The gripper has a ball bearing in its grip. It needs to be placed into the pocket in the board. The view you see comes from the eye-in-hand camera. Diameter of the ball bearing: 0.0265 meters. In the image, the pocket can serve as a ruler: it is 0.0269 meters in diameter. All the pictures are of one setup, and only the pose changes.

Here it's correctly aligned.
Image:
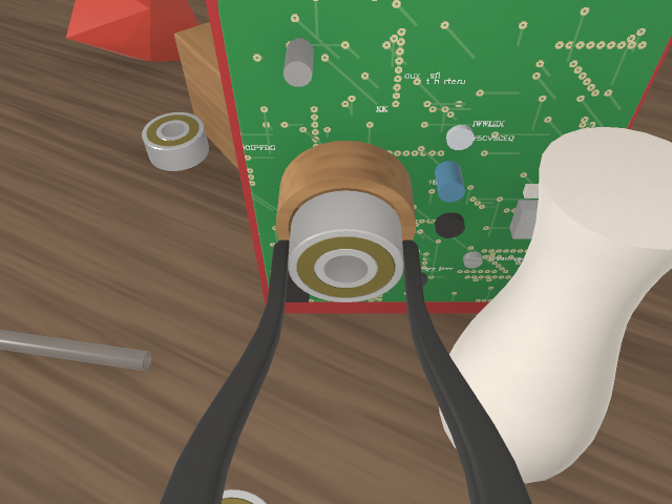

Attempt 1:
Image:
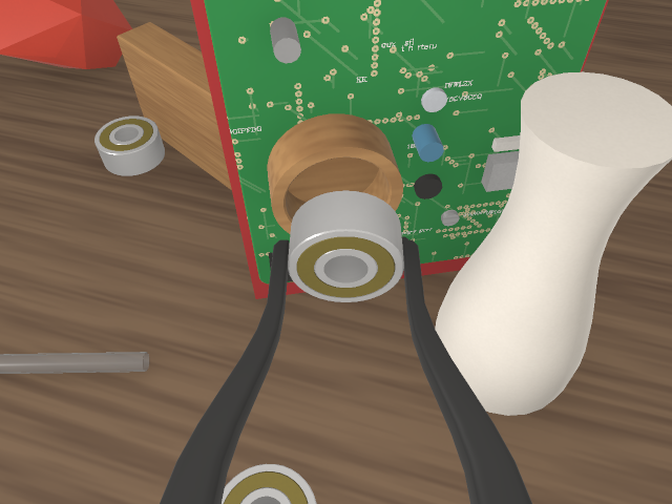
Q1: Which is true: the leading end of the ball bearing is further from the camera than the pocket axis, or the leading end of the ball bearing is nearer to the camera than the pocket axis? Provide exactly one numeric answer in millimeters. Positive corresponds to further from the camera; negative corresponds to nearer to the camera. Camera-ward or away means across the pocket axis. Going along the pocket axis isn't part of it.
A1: 0

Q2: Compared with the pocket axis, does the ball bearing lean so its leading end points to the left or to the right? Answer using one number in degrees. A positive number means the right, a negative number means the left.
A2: 10
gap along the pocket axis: 11 mm

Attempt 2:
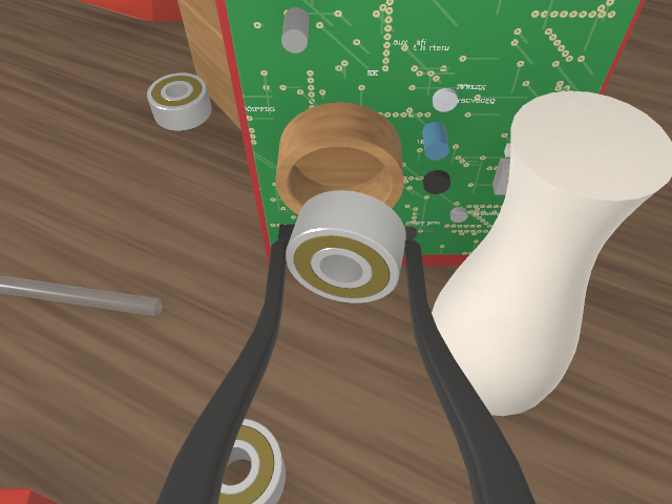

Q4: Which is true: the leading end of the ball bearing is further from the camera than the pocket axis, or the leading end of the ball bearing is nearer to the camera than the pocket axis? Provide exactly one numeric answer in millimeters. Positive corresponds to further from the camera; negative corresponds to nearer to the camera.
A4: -3

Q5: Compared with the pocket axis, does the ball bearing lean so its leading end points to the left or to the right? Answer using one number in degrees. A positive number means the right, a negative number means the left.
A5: 11
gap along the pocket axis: 17 mm
